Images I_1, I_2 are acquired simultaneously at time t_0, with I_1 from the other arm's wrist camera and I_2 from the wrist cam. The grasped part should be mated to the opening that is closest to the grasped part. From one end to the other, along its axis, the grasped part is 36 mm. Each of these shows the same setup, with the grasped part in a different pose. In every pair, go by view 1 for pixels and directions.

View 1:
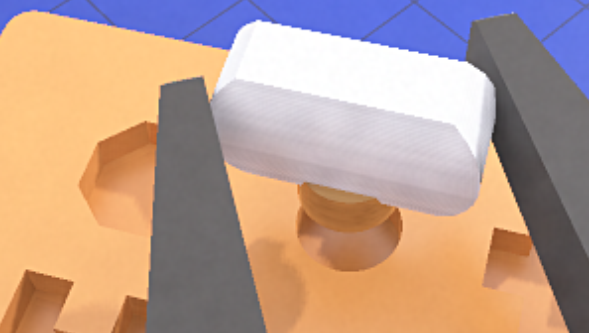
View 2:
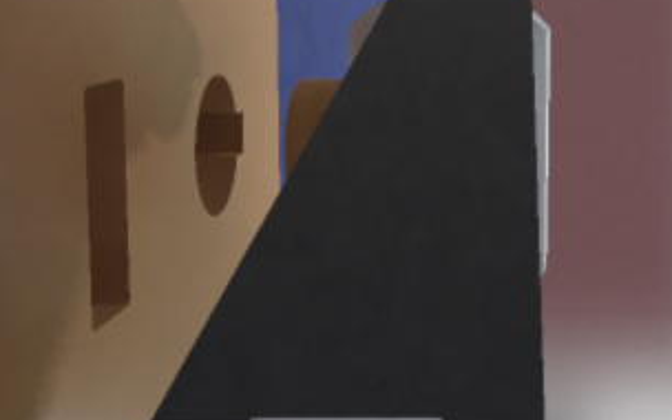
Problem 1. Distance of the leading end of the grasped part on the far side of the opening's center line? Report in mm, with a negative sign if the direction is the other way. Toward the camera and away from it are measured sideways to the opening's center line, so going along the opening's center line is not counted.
0.6
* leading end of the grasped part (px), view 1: (348, 190)

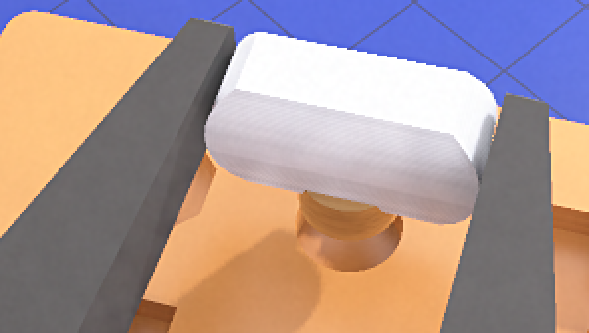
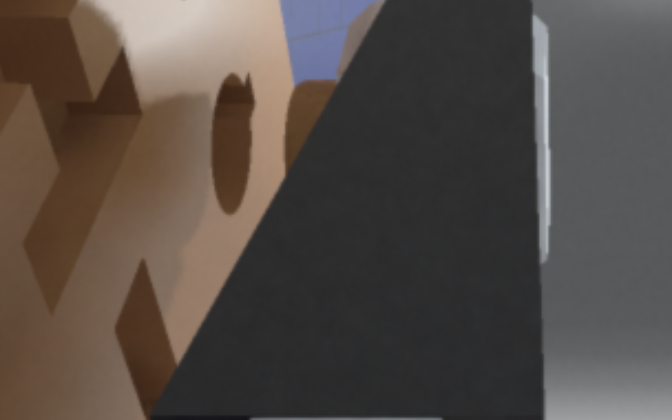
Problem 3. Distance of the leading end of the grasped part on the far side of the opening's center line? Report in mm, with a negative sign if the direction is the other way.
0.0
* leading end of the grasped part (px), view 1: (349, 198)

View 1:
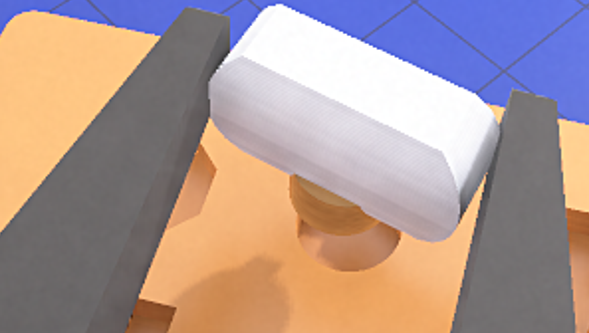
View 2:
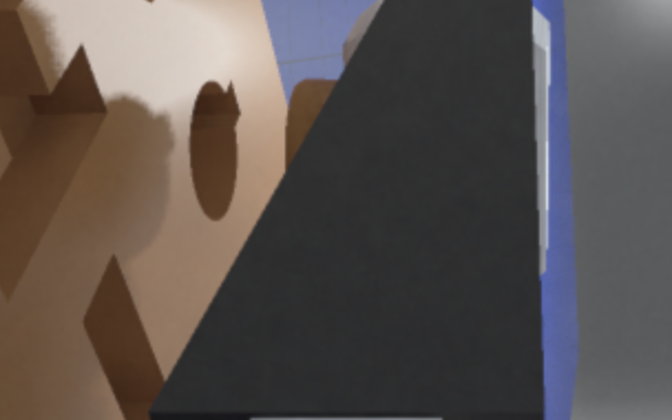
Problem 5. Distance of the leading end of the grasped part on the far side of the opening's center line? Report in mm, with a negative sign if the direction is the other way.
-0.7
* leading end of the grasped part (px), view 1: (340, 192)

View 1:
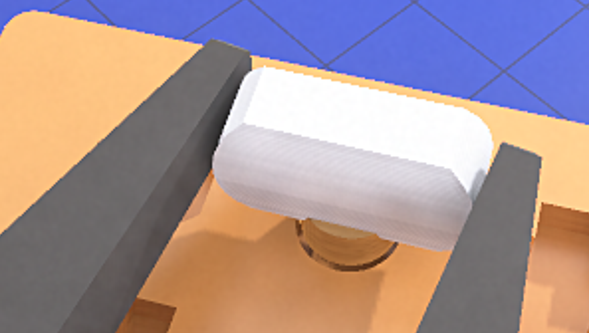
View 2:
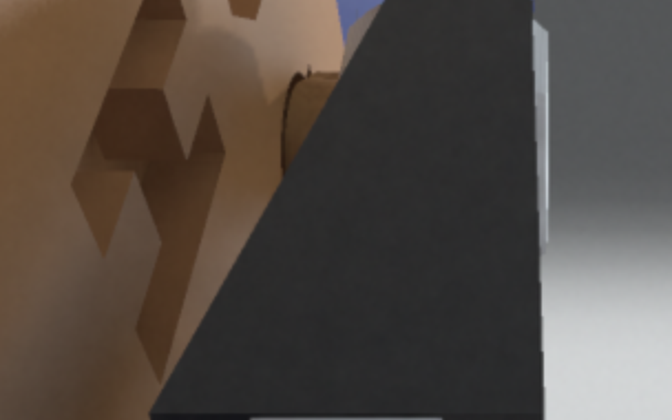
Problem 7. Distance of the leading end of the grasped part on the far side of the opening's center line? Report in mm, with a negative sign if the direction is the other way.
0.0
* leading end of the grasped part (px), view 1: (350, 223)

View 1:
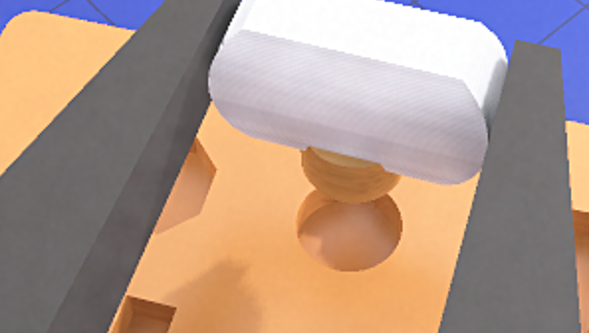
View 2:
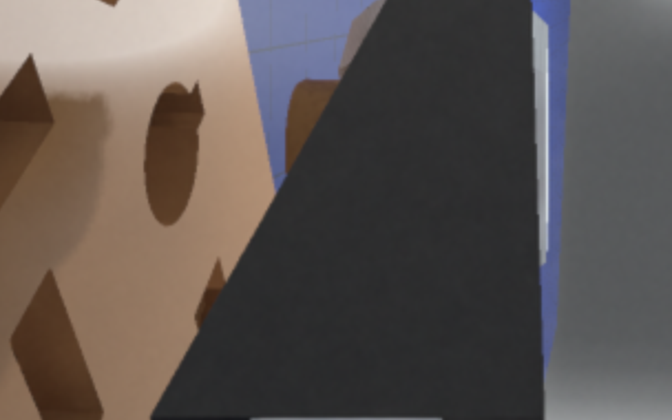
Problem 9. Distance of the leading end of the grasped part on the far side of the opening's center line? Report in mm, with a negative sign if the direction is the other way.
3.1
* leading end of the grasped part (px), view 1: (353, 161)
